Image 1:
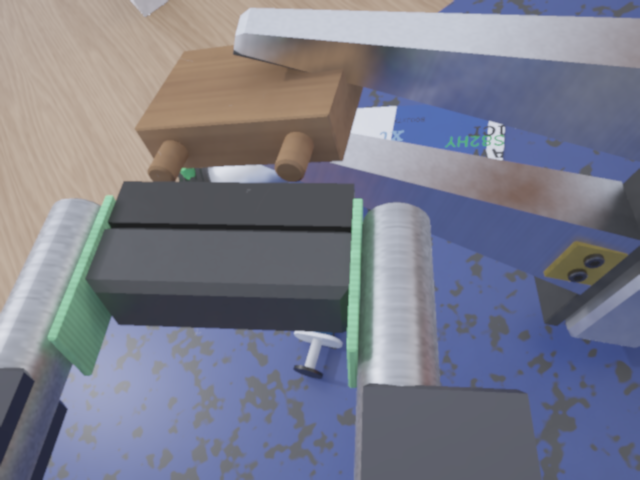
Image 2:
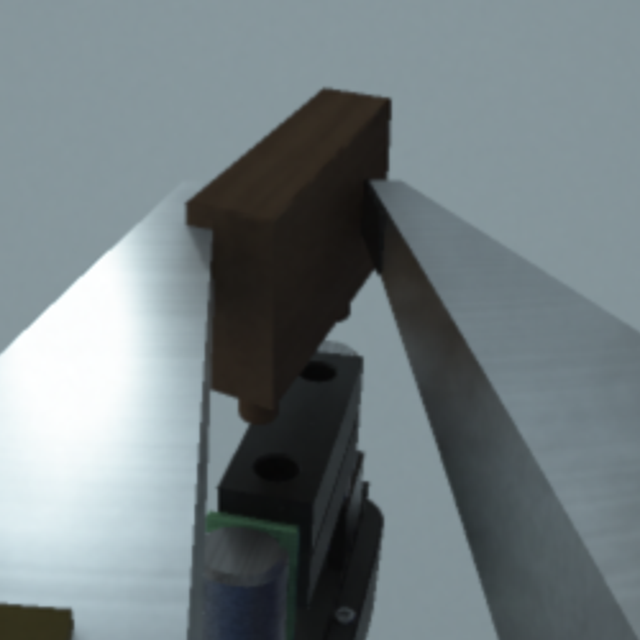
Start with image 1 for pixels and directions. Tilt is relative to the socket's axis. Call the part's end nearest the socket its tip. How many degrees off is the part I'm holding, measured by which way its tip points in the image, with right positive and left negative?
-8°
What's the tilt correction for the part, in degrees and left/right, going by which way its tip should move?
8° right
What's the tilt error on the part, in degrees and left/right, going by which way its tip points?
8° left
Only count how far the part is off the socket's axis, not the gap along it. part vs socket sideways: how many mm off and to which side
5.8 mm, left
